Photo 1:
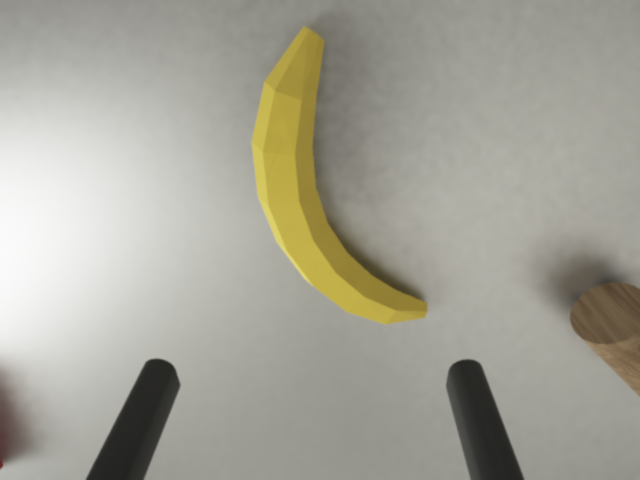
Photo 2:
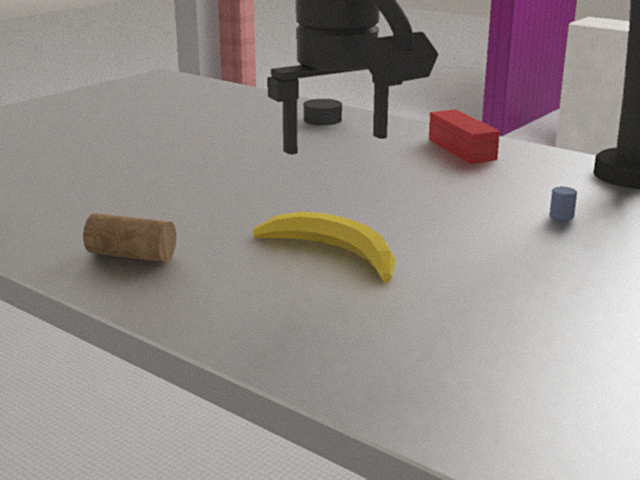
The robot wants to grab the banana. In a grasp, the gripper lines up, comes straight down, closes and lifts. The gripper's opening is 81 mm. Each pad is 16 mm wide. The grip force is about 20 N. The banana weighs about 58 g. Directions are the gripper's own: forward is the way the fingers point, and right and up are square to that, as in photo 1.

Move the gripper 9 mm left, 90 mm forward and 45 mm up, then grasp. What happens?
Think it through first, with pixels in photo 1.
Open fingertips: (204, 137) and (391, 132)
Their height above the table: 7 mm
Way in: clear.
The fingers overlap it by 16 mm from their tips.
Width at the pads: 26 mm
Once gripped, the pads press on it about 5° from head-on.
Weight: about 58 g
Center of mass: (320, 225), 44 mm horizontally from the middle of where it's gripped
The pads can hold that.
Answer: It's held firmly, and lifts cleanly.

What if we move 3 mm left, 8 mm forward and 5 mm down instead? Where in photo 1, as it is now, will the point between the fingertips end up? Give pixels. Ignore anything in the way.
(302, 366)

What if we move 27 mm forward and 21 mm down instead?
(317, 355)

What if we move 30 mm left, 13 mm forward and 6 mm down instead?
(224, 357)

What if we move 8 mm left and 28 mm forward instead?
(292, 312)
